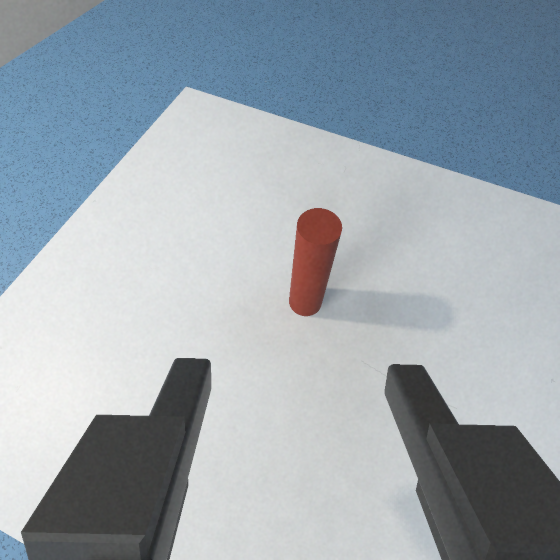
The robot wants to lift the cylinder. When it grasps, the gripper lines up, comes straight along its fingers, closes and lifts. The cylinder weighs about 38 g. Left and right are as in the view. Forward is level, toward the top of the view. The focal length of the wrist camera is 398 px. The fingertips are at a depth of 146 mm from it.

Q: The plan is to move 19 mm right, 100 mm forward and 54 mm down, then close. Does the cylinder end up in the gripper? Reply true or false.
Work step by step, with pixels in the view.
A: Open fingertips: (267, 237) and (372, 241)
Their height above the table: 62 mm
Way in: clear.
The fingers overlap it by 37 mm from their tips.
Width at the pads: 24 mm
Once gripped, the pads press on it head-on.
Weight: about 38 g
Center of mass: (311, 269)
The pads can hold that.
Answer: true

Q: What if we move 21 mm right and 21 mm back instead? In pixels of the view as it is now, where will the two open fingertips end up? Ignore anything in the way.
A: (267, 435) and (453, 440)

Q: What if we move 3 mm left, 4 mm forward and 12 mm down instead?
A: (209, 371) and (370, 376)

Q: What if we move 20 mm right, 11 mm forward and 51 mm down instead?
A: (267, 380) and (396, 384)

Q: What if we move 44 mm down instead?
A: (223, 401) and (361, 404)
